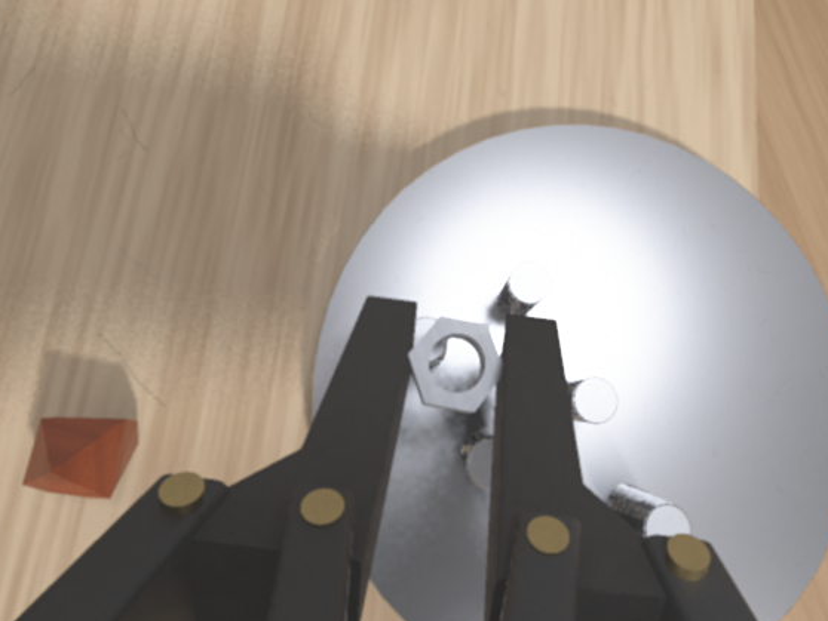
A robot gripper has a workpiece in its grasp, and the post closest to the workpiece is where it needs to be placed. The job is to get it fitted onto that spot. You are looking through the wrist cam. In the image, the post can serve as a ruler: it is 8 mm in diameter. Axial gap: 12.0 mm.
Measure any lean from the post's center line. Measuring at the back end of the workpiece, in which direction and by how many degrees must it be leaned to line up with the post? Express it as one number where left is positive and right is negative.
+4°
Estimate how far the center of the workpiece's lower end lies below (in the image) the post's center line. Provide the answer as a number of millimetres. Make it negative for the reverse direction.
5.0
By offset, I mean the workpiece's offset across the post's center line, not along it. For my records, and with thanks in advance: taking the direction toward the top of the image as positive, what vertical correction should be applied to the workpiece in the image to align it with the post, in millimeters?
+5.0 mm
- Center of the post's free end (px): (426, 339)
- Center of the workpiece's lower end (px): (452, 366)
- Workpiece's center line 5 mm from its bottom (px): (456, 363)
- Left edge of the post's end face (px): (403, 339)
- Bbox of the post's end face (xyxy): [404, 316, 448, 362]
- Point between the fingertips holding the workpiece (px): (457, 344)
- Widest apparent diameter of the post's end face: 46 px
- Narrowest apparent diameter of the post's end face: 44 px
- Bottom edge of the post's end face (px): (425, 362)
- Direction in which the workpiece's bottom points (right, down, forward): [-0.13, 0.37, 0.92]
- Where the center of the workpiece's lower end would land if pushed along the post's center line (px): (451, 369)
